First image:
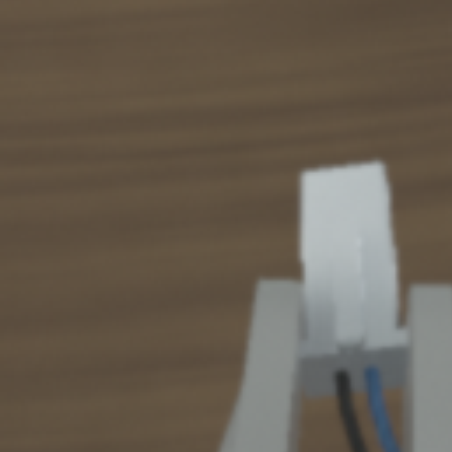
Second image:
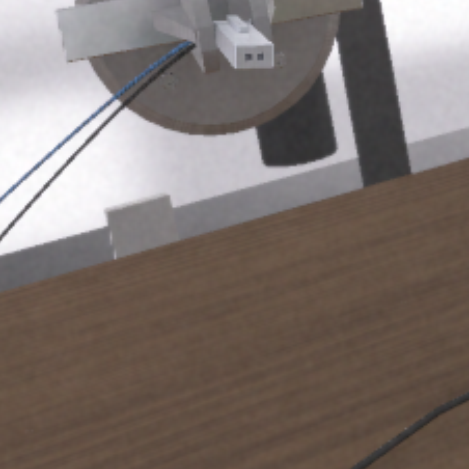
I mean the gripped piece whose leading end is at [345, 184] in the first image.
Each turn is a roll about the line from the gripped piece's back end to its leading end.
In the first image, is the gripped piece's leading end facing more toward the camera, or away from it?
Away
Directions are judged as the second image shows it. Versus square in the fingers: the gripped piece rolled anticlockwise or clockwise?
Clockwise
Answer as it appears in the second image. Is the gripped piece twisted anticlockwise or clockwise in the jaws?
Clockwise
